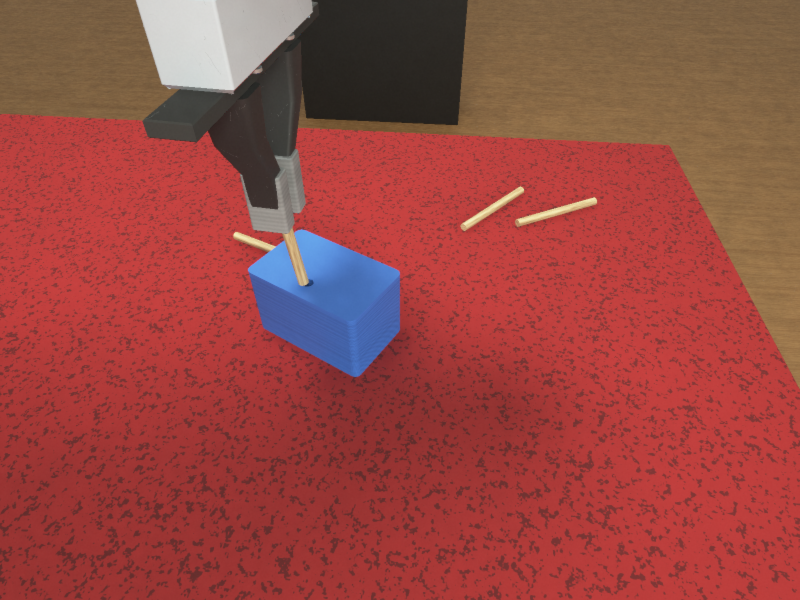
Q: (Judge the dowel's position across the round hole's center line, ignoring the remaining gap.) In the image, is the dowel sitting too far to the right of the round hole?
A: No

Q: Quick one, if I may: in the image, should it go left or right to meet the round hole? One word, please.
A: right

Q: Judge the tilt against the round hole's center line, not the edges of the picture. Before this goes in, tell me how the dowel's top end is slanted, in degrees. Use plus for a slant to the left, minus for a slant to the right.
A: +5.8°
